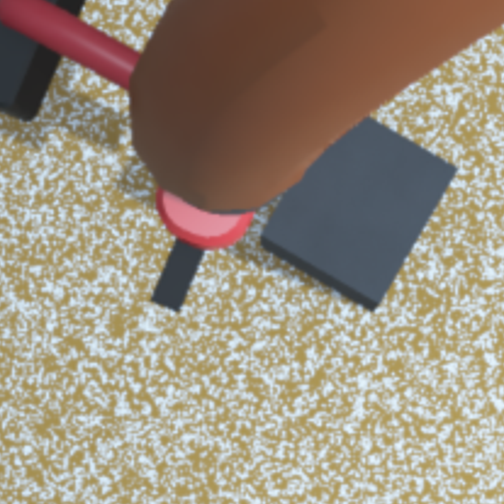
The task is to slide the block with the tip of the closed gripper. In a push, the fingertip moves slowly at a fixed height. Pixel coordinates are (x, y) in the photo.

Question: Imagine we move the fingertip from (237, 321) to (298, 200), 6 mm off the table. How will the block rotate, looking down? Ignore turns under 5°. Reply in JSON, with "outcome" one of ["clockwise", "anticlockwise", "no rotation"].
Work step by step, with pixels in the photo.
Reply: In the photo, it goes mostly up.
The center of mass is at (356, 209). Projected to the push's height, it's at (354, 215).
The push's line passes left of the center of mass.
Pushing up, left of the center of mass, turns it clockwise.
Answer: {"outcome": "clockwise"}
